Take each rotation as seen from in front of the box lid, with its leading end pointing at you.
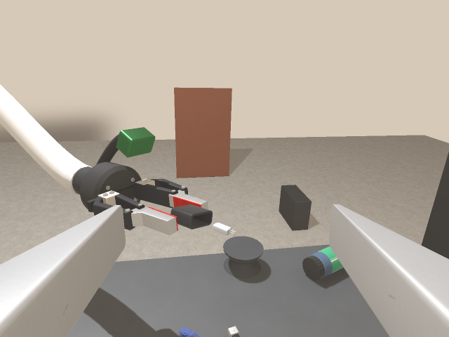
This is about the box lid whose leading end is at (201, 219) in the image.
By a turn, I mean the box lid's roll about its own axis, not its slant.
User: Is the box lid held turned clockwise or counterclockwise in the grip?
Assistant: clockwise
